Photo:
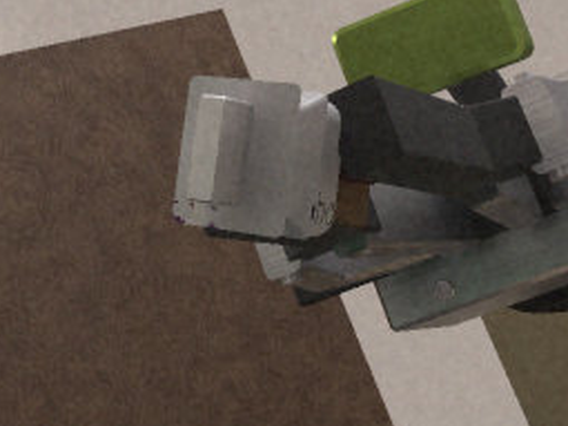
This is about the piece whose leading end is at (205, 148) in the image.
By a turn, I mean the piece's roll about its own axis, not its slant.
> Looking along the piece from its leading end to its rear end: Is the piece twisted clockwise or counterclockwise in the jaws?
clockwise
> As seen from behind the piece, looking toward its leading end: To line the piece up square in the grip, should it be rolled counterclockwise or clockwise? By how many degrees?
clockwise, 28.9 deg
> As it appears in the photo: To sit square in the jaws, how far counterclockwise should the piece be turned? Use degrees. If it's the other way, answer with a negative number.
+28.9
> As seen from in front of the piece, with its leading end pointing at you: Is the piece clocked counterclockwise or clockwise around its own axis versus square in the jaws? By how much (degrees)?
clockwise, 28.9 deg
